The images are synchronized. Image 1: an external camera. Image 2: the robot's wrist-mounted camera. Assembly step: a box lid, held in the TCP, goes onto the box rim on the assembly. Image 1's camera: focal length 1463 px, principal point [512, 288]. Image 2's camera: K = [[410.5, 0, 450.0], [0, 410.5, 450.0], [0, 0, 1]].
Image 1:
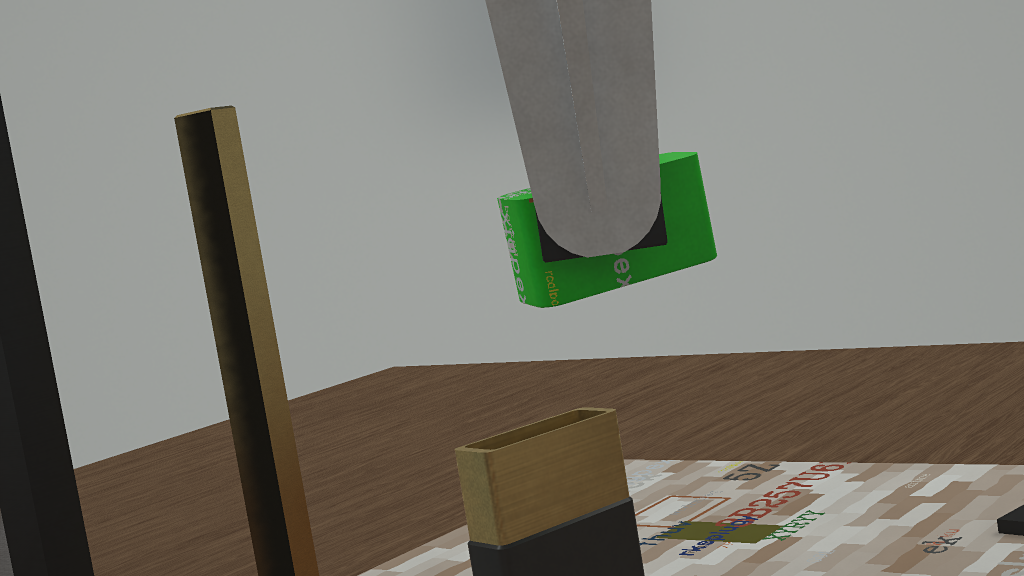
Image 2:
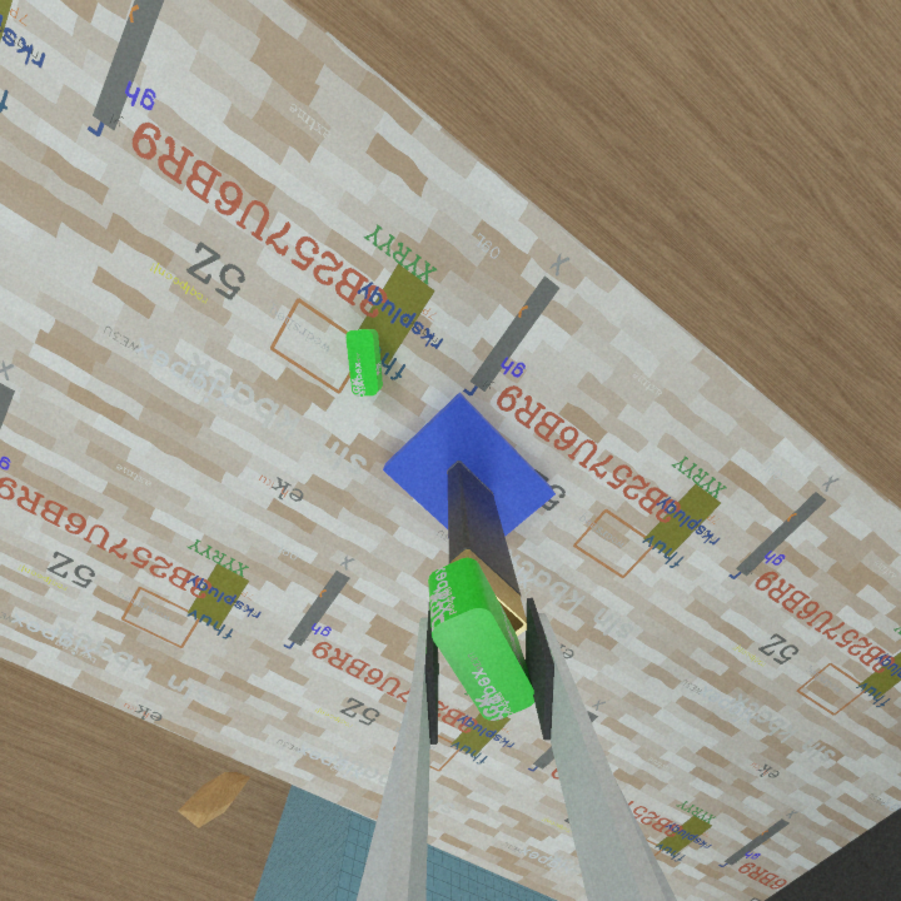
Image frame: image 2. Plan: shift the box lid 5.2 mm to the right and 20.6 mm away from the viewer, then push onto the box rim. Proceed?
No. Swing the box lid's tail end 4 deg to the left and 3 deg toward the viewer, pivoting on its leading end. Turn it 19 deg anticlockwise, as seen from its tail end. Then make that move, and push it straight on.

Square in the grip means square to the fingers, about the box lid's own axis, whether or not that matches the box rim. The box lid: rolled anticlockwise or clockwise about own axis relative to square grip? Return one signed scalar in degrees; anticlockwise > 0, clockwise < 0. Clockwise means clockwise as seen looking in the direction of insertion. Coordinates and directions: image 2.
23
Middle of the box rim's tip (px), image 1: [537, 428]
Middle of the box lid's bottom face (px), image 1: [619, 279]
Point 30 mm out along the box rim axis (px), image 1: [511, 274]
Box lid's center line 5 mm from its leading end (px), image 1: [614, 254]
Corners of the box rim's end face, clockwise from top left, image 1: [451, 449], [581, 407], [619, 409], [487, 453]
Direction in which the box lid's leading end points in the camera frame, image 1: [0.21, 0.96, 0.18]
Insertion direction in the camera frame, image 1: [0.16, 0.98, 0.10]
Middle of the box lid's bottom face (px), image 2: [474, 610]
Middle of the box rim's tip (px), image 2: [490, 608]
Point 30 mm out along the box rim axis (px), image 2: [500, 674]
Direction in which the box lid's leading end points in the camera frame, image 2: [-0.10, -0.35, 0.93]
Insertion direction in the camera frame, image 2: [-0.01, -0.31, 0.95]
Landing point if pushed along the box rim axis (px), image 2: [469, 563]
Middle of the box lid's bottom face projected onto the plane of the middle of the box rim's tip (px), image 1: [639, 406]
